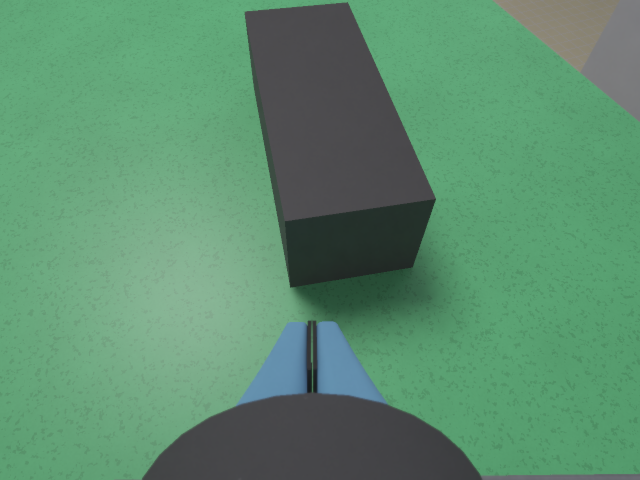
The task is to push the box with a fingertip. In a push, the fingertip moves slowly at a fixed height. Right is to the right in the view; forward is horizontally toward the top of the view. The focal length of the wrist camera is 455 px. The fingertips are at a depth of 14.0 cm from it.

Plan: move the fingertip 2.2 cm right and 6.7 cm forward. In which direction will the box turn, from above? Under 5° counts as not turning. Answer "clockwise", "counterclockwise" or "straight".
counterclockwise

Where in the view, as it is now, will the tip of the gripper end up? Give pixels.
(369, 174)

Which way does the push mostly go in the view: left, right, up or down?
up

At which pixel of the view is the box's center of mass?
(322, 129)

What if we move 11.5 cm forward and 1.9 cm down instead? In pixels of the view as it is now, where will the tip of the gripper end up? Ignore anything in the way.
(314, 128)

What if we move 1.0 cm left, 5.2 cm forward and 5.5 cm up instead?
(277, 75)
